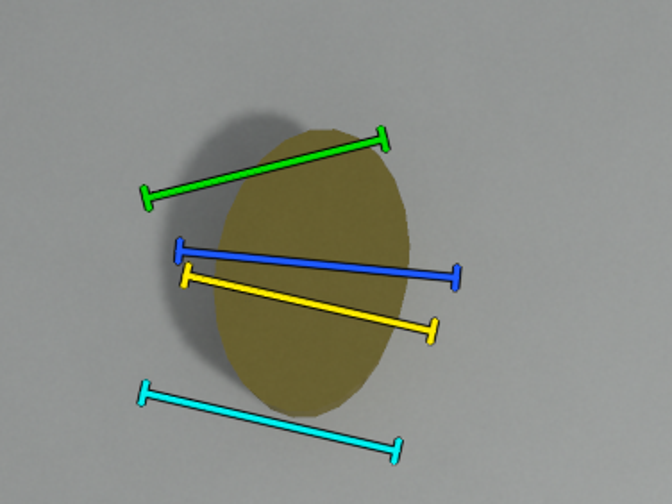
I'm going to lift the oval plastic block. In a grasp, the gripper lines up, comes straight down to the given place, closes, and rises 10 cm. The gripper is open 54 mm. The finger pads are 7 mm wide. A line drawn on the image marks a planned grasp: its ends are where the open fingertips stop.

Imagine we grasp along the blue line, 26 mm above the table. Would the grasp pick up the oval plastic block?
No
